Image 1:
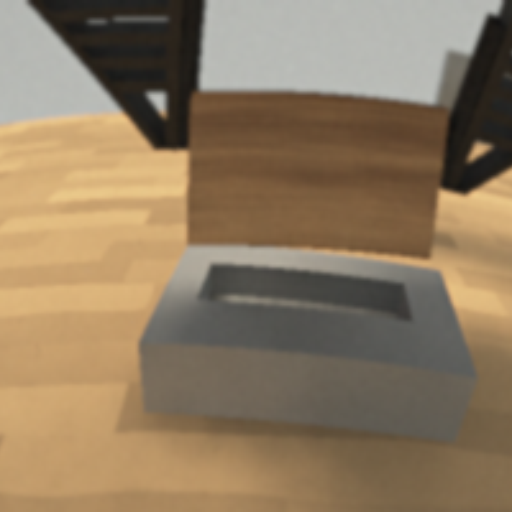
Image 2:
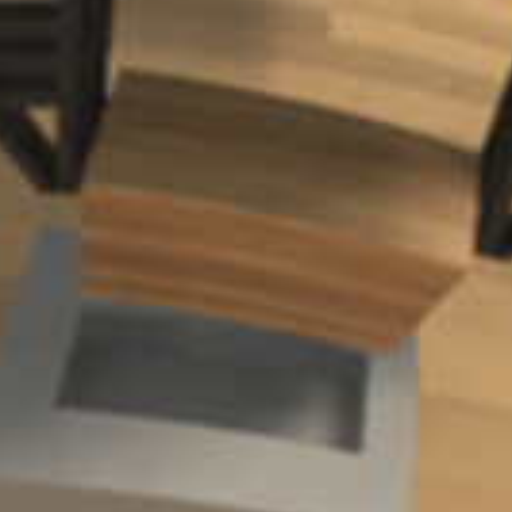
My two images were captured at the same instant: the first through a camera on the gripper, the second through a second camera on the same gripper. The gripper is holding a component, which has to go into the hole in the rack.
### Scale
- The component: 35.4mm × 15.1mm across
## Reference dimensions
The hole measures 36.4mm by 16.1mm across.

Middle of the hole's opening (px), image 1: (306, 287)
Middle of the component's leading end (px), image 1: (308, 244)
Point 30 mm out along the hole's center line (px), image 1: (329, 127)
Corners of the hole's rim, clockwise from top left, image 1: (211, 262), (404, 283), (413, 321), (196, 299)
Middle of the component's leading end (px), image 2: (248, 267)
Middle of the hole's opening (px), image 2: (218, 375)
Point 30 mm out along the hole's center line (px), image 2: (261, 198)
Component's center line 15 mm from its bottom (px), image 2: (275, 203)
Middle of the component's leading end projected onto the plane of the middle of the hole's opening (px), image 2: (233, 328)
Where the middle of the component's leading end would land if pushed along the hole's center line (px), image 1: (300, 307)
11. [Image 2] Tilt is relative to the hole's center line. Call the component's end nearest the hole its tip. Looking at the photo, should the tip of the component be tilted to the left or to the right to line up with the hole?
To the right.
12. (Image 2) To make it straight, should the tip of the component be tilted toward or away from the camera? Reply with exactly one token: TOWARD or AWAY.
TOWARD
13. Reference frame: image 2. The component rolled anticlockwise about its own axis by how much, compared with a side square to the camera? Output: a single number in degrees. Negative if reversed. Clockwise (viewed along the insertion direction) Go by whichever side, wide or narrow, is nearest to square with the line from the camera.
9
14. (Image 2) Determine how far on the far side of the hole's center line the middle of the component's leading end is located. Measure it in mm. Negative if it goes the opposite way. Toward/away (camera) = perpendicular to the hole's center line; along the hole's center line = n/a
8.2
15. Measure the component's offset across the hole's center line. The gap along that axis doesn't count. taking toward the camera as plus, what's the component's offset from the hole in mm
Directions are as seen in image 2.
-8.2 mm
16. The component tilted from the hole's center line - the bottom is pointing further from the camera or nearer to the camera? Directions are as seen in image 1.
Nearer
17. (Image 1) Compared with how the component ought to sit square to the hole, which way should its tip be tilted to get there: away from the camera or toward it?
Away from the camera
